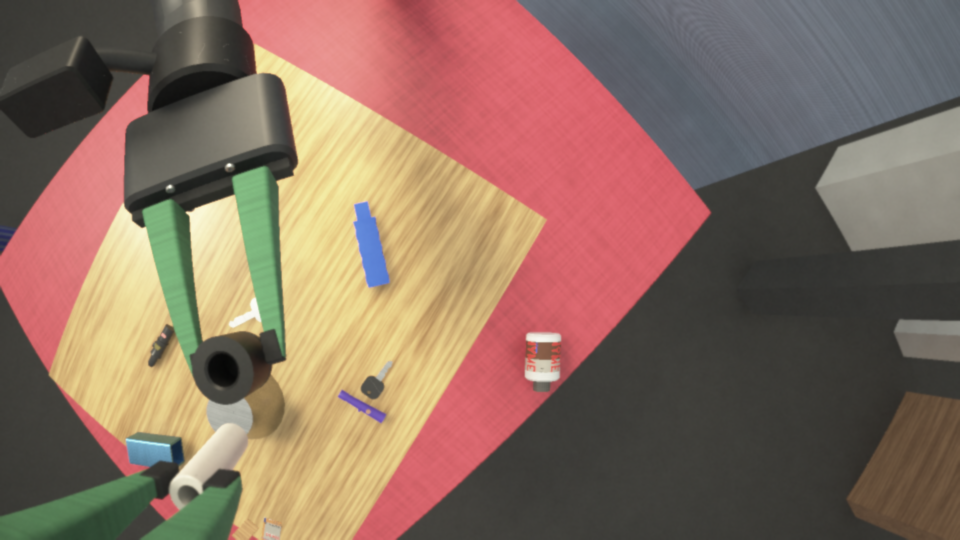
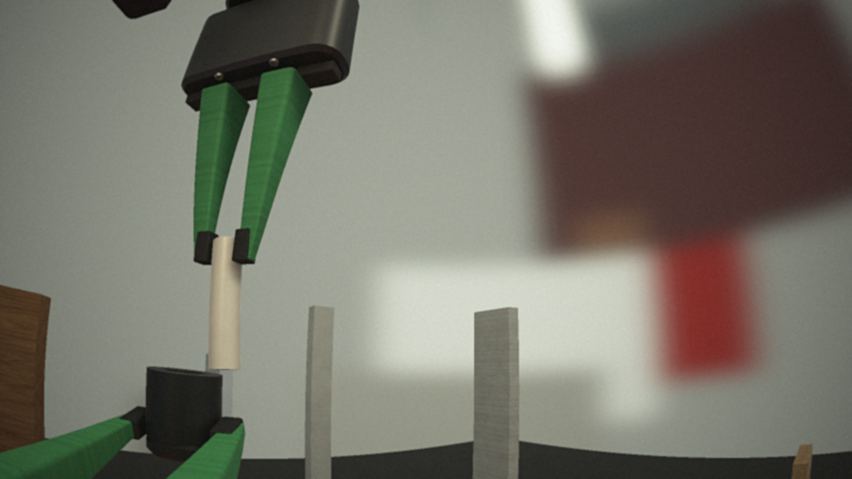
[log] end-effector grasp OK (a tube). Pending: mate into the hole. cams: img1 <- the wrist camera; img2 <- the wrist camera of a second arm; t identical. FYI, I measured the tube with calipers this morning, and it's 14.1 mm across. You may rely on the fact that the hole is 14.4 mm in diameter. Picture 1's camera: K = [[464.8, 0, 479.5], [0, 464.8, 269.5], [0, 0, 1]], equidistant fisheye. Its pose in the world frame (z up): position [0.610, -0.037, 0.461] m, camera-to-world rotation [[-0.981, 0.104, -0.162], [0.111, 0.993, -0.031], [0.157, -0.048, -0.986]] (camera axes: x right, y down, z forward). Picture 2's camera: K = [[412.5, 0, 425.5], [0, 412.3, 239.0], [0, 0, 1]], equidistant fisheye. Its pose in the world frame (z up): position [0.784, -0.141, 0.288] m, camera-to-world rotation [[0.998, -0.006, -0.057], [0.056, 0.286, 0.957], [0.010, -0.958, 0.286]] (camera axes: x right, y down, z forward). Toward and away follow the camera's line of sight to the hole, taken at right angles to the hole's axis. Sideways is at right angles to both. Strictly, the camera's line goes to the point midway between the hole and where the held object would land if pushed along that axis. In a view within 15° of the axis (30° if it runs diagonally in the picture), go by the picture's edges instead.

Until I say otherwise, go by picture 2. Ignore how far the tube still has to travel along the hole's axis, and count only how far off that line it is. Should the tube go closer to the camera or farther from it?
Closer
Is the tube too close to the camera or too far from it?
Too far
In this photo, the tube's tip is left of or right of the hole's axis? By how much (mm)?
Right, 16 mm
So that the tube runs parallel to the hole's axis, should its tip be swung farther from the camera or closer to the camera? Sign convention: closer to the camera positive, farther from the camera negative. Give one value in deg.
-5
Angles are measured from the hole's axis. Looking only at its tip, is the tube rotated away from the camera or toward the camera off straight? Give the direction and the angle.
Toward the camera, 5°
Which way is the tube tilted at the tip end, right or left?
Right
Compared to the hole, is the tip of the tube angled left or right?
Right.
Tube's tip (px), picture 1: (232, 439)
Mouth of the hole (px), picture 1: (221, 370)
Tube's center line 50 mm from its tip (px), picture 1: (195, 487)
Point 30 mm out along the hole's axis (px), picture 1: (190, 383)
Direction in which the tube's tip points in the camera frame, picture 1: [-0.25, 0.02, 0.97]
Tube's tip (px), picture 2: (224, 369)
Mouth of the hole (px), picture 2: (184, 371)
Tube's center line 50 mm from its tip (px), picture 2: (227, 255)
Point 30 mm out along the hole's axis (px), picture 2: (190, 289)
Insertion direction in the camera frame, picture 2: [-0.01, 0.96, -0.28]
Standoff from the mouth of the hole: 1 mm
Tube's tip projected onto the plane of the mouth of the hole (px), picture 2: (224, 371)
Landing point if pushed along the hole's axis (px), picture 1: (233, 438)
